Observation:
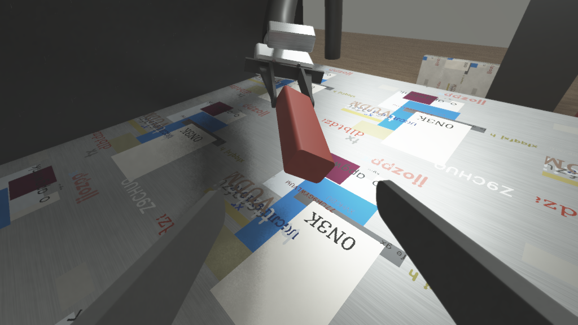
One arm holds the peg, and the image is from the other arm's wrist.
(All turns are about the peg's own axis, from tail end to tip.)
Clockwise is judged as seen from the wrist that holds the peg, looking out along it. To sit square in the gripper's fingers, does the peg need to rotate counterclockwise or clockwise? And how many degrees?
19 deg clockwise
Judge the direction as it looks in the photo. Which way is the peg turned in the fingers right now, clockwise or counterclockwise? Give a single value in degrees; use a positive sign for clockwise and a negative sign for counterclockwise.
19
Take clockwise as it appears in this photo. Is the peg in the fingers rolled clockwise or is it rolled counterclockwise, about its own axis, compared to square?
Clockwise
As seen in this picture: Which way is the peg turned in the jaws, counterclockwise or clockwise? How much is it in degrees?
19 deg clockwise
